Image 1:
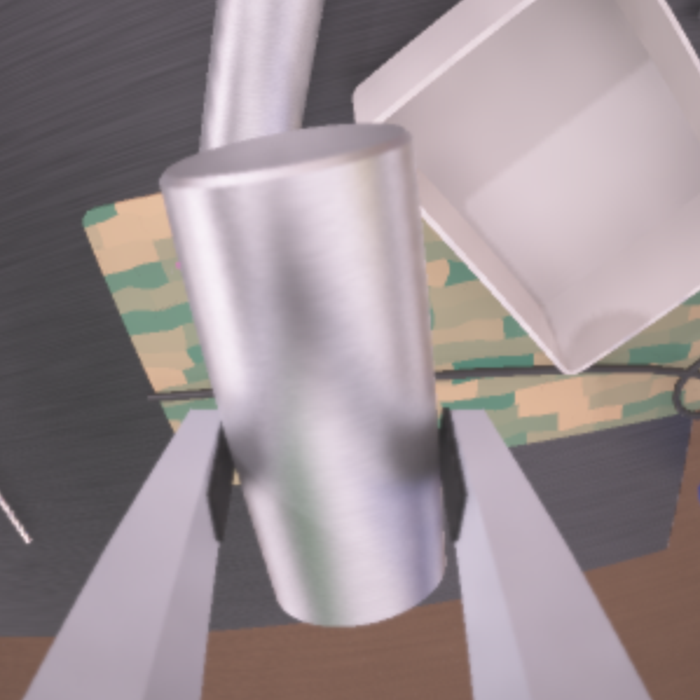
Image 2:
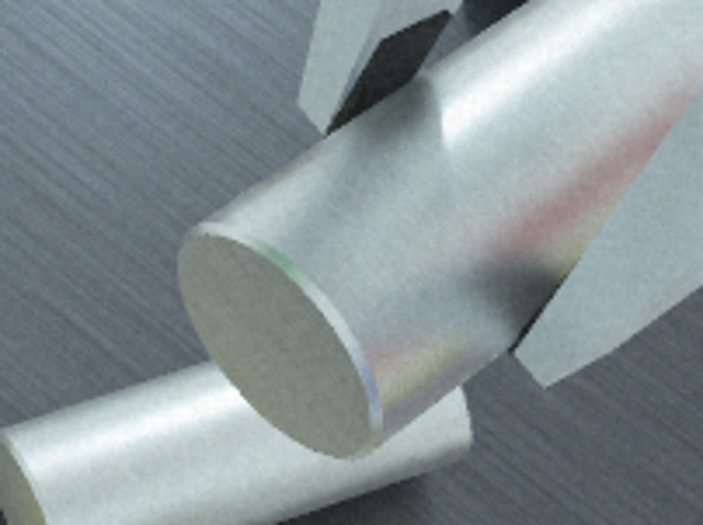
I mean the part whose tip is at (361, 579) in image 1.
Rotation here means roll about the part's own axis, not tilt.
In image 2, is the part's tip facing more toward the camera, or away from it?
toward
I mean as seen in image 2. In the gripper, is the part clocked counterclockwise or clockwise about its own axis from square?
clockwise
